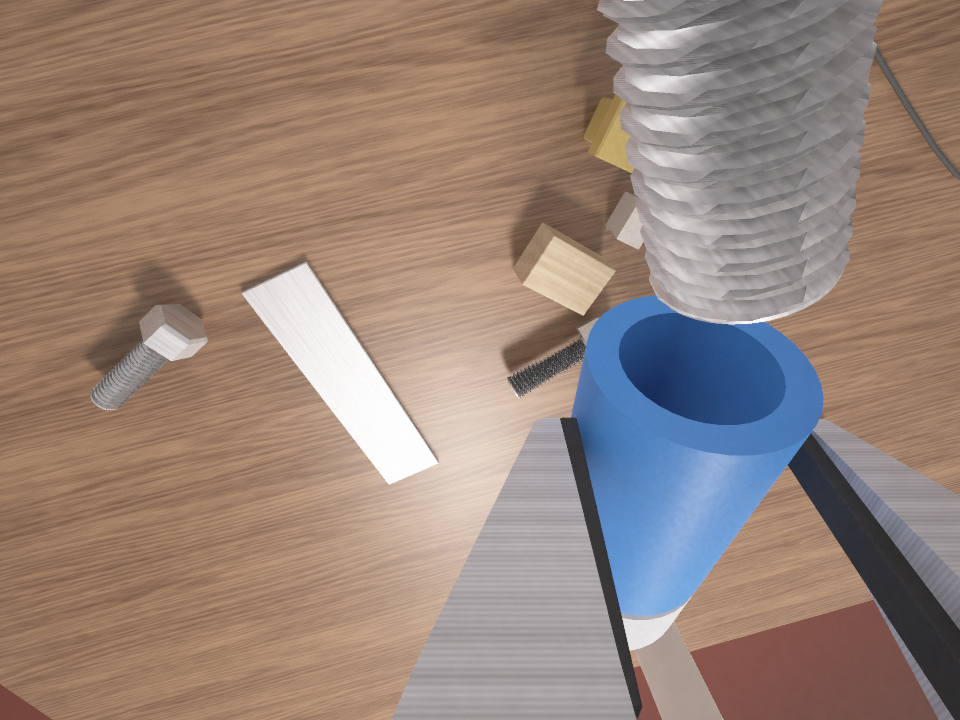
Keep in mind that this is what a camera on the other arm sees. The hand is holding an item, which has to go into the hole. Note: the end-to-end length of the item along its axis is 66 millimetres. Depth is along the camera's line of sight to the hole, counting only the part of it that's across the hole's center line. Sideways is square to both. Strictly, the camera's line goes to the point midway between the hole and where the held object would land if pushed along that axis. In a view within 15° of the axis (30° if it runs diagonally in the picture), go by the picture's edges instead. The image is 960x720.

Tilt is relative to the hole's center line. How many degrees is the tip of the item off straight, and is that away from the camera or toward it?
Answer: 12°, away from the camera
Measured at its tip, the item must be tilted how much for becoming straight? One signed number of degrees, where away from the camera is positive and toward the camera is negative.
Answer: -12°
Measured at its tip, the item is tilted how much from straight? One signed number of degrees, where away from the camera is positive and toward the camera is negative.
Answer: +12°
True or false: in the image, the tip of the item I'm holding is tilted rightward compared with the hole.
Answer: True
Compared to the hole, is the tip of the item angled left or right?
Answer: Right.
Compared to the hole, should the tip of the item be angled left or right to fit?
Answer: Left.
